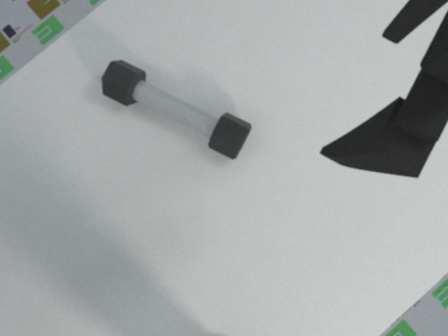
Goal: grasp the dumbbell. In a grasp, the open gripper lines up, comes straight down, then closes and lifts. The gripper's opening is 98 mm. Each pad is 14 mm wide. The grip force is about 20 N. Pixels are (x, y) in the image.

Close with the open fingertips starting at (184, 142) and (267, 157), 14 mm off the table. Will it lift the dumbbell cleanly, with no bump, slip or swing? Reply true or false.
false
